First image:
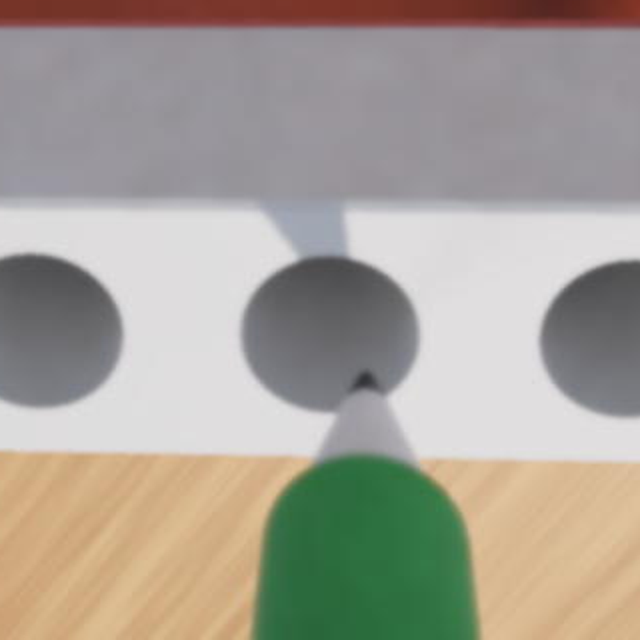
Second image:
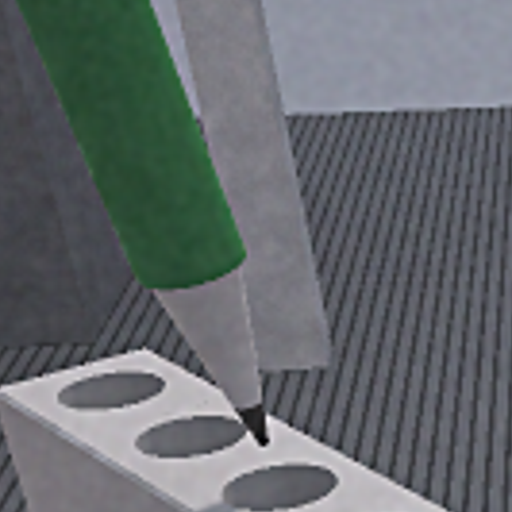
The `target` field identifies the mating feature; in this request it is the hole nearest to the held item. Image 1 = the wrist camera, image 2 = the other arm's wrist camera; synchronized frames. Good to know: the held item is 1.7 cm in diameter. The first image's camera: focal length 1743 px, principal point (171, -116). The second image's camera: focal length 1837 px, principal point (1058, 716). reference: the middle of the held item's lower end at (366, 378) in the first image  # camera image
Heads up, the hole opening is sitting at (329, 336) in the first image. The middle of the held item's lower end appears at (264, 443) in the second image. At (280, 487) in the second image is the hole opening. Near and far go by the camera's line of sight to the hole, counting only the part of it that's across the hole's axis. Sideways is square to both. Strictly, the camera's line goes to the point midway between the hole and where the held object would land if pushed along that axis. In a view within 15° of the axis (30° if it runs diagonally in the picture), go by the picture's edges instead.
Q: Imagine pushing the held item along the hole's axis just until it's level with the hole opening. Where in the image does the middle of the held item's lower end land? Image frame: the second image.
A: (272, 480)

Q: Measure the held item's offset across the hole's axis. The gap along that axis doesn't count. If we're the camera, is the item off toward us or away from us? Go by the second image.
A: away from us

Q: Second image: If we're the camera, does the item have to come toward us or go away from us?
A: toward us

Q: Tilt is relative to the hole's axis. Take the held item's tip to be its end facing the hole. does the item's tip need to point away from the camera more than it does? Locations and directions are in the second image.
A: no

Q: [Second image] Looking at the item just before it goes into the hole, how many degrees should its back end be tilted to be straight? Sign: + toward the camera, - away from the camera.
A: -6.4°

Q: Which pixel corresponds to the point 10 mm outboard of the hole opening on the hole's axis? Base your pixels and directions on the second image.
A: (267, 433)

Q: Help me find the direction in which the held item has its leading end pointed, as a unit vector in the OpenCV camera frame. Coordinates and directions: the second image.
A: [0.06, 0.75, 0.66]

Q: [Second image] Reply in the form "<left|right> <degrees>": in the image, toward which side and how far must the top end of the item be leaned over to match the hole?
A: right 7.7

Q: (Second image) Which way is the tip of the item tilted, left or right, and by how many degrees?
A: Right, 7.7 degrees

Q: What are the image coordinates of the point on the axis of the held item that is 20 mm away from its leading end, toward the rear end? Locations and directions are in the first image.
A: (366, 472)

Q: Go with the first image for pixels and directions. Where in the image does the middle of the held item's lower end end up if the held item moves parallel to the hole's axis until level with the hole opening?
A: (363, 341)

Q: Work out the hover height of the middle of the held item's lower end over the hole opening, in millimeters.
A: 6.9

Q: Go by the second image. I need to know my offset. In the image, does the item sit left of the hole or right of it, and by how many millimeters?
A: Left of it, 0.9 mm

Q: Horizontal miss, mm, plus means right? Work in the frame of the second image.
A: -0.9 mm

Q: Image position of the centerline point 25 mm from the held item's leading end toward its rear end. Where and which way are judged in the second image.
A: (210, 312)

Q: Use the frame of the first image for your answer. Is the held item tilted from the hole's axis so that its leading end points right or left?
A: right
